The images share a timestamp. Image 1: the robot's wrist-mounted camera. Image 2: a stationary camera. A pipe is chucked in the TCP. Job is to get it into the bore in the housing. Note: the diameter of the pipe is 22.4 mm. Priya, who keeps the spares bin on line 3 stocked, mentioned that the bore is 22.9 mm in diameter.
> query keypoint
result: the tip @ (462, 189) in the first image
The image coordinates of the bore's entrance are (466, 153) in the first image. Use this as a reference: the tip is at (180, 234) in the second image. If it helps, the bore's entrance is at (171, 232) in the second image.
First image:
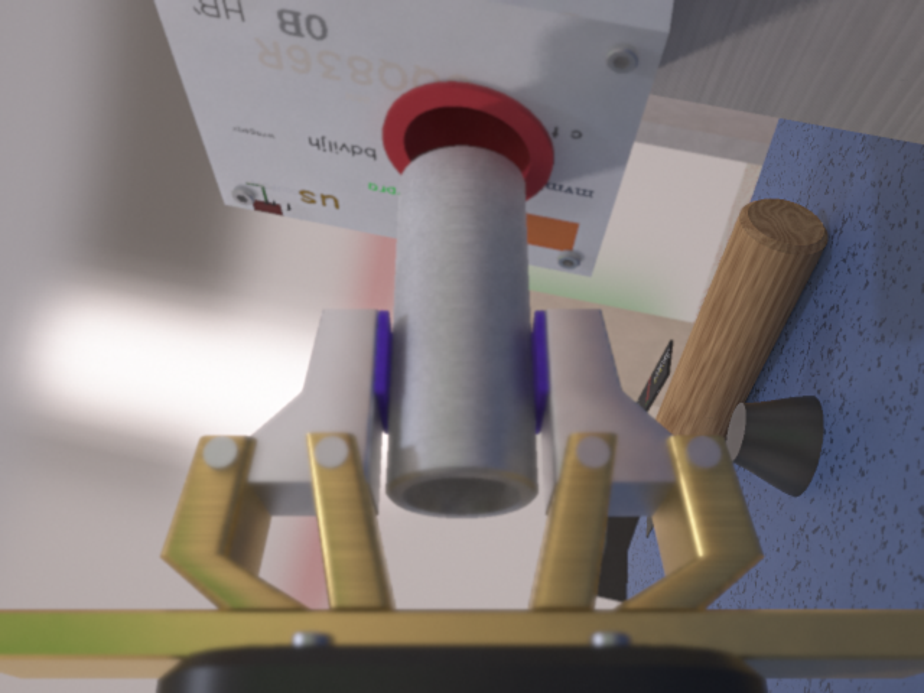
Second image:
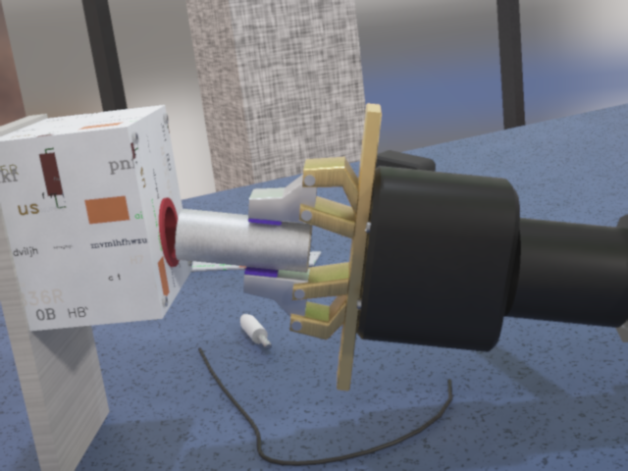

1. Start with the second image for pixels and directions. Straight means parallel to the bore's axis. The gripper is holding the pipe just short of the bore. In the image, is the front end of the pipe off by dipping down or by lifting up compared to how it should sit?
up
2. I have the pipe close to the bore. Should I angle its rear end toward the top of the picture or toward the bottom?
Top
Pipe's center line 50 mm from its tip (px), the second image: (294, 245)
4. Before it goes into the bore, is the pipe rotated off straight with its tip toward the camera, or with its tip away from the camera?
It's rotated with its tip toward the camera.
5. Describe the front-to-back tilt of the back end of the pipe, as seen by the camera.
Leaning away from the camera
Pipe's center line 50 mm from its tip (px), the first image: (462, 453)
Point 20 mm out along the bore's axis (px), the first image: (441, 245)
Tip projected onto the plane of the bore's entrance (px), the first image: (467, 168)
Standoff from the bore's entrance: 5 mm
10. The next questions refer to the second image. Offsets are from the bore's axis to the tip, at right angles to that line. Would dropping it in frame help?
No
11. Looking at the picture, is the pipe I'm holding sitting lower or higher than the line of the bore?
lower
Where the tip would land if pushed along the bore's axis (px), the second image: (169, 235)
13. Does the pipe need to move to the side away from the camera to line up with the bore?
Yes
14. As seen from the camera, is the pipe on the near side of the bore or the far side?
near
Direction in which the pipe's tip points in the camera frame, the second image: [-1.00, -0.10, 0.02]
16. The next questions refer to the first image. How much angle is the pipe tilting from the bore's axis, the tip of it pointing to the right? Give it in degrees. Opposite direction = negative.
-12
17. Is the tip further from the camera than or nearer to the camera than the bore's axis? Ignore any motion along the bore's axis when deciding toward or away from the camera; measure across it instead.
Further
